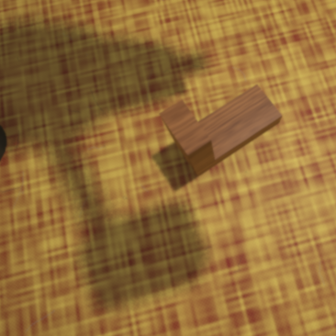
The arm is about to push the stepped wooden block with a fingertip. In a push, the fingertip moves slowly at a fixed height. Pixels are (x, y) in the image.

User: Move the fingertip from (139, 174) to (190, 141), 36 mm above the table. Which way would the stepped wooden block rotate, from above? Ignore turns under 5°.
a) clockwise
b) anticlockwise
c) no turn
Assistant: c
